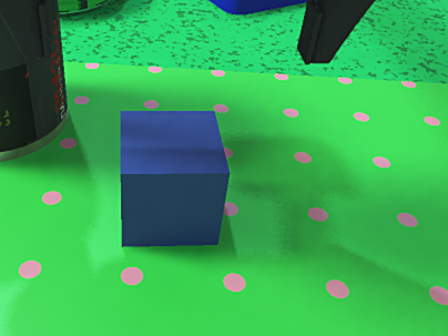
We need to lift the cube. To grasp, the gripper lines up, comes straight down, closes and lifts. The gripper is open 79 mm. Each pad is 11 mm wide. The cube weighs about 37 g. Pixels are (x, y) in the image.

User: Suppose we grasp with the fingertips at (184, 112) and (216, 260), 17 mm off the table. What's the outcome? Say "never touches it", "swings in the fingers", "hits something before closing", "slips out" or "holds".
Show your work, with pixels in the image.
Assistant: Way in: clear.
The fingers overlap it by 18 mm from their tips.
Width at the pads: 33 mm
Once gripped, the pads press on it head-on.
Weight: about 37 g
Center of mass: (168, 177), 11 mm horizontally from the middle of where it's gripped
The pads can hold that.
Answer: holds
